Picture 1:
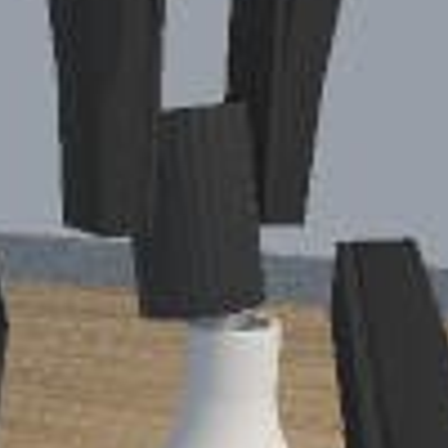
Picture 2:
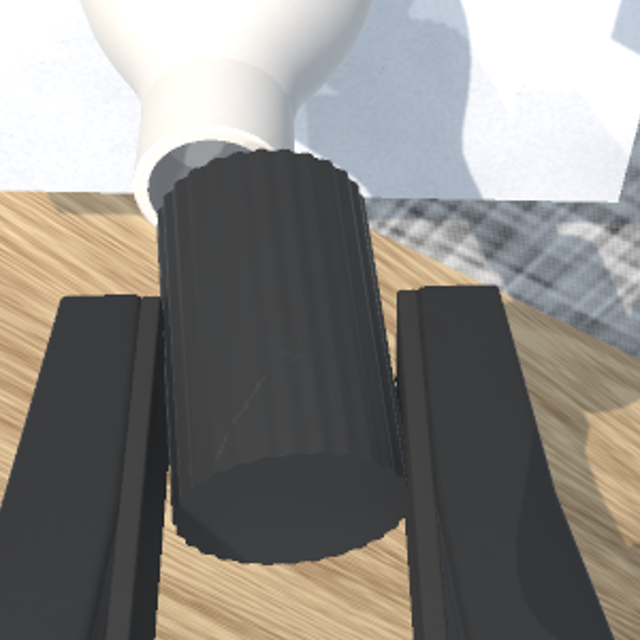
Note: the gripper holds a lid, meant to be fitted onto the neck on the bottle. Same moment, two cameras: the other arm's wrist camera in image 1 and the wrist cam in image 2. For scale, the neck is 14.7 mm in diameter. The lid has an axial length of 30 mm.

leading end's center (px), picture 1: [203, 308]
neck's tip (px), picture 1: [232, 320]
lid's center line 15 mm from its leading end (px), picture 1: [192, 209]
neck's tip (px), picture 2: [213, 192]
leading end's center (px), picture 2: [261, 219]
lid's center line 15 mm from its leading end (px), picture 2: [276, 356]
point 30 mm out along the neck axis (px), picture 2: [198, 449]
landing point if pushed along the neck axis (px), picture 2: [262, 206]
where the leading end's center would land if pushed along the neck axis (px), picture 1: [202, 320]
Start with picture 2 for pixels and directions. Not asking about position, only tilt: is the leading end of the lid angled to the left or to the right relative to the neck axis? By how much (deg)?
6° left
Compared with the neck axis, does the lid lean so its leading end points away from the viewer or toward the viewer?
toward
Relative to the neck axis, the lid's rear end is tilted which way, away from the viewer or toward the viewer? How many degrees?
9° away
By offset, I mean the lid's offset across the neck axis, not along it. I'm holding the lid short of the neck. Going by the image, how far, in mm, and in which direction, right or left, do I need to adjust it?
4 mm, left
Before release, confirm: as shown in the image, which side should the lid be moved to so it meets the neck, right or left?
Left
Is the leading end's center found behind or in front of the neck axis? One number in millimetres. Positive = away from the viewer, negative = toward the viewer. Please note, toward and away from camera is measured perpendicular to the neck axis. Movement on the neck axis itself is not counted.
1
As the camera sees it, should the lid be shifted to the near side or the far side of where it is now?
the near side
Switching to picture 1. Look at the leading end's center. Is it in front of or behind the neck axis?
in front
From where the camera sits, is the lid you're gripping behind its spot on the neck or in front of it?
In front
